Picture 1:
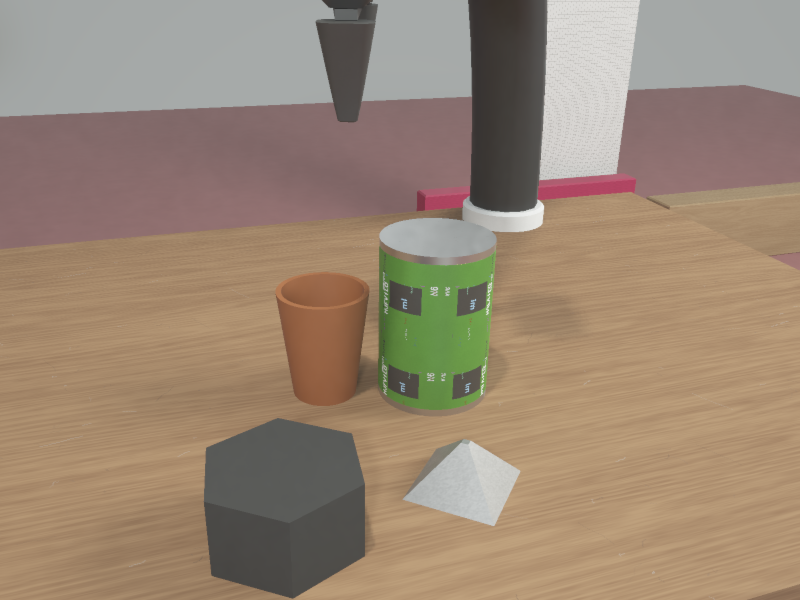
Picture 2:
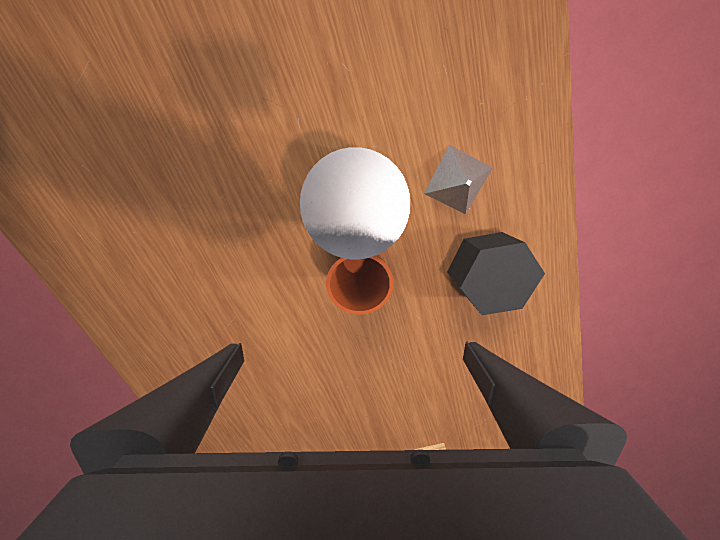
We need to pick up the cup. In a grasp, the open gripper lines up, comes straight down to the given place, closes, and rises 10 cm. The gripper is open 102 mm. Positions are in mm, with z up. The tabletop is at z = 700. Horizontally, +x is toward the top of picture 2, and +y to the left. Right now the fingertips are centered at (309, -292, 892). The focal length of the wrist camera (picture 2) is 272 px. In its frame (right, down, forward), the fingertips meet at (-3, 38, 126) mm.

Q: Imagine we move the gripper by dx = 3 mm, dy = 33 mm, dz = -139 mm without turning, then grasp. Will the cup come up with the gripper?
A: No.

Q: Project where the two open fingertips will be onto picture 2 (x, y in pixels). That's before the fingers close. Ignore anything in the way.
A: (263, 254) and (373, 254)
